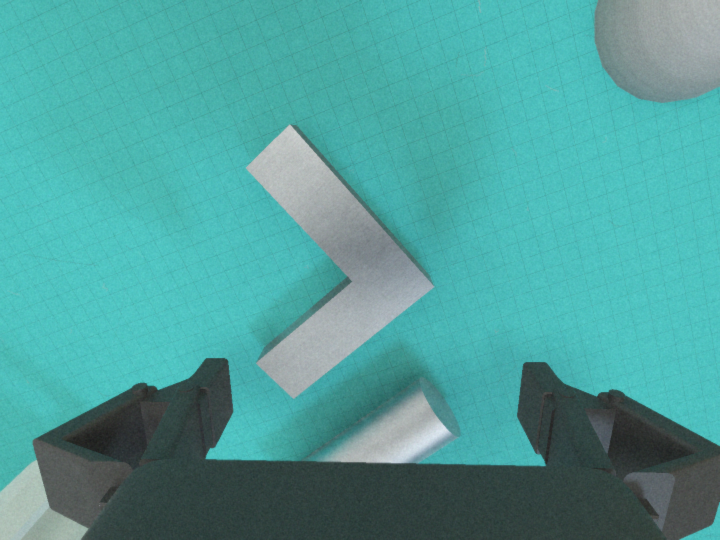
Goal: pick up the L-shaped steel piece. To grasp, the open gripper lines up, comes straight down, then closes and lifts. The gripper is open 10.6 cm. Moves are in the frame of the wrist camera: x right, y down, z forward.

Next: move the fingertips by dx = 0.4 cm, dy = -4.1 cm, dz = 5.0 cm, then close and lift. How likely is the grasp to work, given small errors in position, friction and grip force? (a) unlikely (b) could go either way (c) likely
c

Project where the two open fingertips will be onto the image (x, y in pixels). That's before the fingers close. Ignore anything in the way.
[270, 275] and [490, 276]

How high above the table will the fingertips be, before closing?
0.7 cm

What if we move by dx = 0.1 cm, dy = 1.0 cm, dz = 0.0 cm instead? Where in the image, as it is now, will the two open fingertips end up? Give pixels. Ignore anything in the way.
[235, 413] and [523, 418]

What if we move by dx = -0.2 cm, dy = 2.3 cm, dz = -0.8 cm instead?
[219, 455] and [521, 461]

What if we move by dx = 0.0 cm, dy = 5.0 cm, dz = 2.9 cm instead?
[251, 482] and [494, 487]
